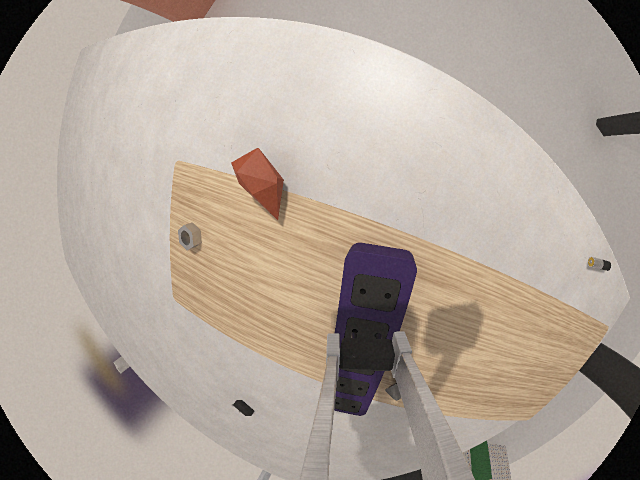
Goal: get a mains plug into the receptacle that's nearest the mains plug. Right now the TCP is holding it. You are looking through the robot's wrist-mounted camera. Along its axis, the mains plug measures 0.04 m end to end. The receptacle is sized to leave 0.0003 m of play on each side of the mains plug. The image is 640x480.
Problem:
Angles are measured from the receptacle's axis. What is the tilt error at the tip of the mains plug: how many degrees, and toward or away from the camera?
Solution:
13° away from the camera
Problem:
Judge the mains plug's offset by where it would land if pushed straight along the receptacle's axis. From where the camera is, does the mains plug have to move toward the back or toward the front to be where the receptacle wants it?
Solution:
back
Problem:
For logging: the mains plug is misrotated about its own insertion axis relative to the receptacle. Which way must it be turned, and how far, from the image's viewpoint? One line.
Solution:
clockwise 7 degrees
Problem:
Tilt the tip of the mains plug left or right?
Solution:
Right
